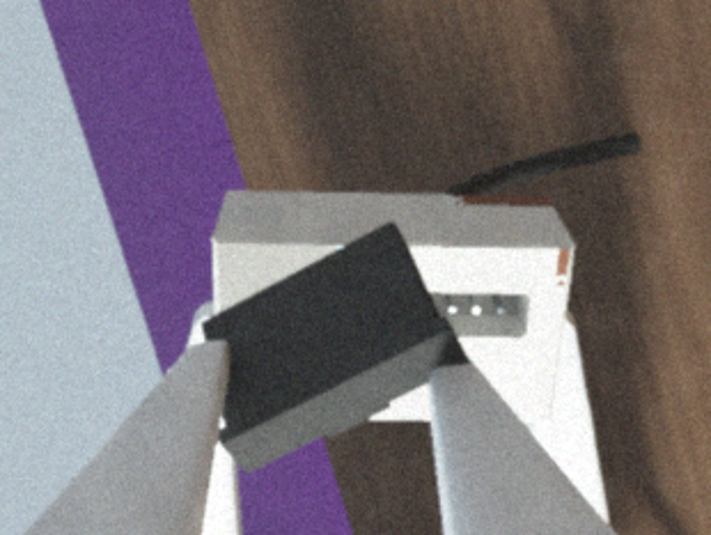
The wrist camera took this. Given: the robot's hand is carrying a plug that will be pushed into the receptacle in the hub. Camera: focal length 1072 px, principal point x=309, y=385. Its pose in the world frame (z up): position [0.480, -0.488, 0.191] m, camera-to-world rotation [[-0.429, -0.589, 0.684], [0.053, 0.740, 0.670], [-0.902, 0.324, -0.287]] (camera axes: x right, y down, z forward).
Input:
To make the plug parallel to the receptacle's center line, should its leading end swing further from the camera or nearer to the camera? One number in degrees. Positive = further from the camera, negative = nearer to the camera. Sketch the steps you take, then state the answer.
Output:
If it were straight, the plug would be seen about 22° from end-on
It's seen about 45° from end-on
Its back end leans 45 - 22 = 23° further from the camera, so its leading end points nearer to the camera
Answer: 23

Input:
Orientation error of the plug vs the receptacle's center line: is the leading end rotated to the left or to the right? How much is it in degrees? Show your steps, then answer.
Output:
Leading end at x=304, y=285
10 mm back along its center line: x=326, y=350
If it were straight, that would be at x=301, y=322
The difference has a component of 21.7 px to the right
At about 9.75 px/mm, that's 21.7 / 9.75 = 2.2 mm
Its back end leans asin(2.2 / 10) = 13° that way, so its leading end points to the left
Answer: 13° left

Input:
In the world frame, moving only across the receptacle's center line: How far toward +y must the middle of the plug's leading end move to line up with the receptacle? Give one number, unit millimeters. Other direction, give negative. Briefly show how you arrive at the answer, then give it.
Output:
Move to the right ≈ 14.1 mm, along [-0.43, -0.04, -0.90]
Move further from the camera ≈ 9.4 mm, along [-0.25, 0.96, 0.08]
y: 14.1 × -0.04 + 9.4 × 0.96 = 8.5 mm
Answer: 8.5

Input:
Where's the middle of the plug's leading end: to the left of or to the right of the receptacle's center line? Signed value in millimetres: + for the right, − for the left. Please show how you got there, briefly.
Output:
Leading end at x=304, y=285, receptacle at x=428, y=314
Gap along the axis ≈ 11.4 mm
Pushed straight in, it lands at x=306, y=250
Its miss has a component of 117.1 px to the left
Scale that way ≈ 8.31 px/mm
Offset = 117.1 / 8.31 = 14.1 mm
Answer: -14.1

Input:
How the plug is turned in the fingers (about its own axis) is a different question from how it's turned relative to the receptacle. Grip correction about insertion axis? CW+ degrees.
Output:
+26°

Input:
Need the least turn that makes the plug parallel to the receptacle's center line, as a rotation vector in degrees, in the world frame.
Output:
[6, 14, 21]

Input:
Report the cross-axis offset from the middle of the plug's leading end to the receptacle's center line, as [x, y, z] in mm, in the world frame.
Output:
[-8.4, 8.6, -12.0]

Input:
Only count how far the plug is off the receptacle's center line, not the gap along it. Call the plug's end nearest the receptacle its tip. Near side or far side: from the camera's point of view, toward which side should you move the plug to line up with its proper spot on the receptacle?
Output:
Far side

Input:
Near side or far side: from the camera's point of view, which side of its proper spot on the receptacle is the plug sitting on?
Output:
Near side

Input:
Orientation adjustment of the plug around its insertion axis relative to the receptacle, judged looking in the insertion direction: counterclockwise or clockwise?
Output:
clockwise

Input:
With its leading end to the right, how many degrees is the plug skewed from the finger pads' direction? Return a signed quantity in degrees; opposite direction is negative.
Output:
-15

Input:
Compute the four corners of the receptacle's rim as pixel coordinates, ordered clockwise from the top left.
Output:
x=329, y=290, x=531, y=293, x=526, y=338, x=328, y=334

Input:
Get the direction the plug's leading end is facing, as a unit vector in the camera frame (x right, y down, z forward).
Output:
[-0.23, -0.73, 0.64]

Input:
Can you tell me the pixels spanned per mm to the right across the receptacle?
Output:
8.2
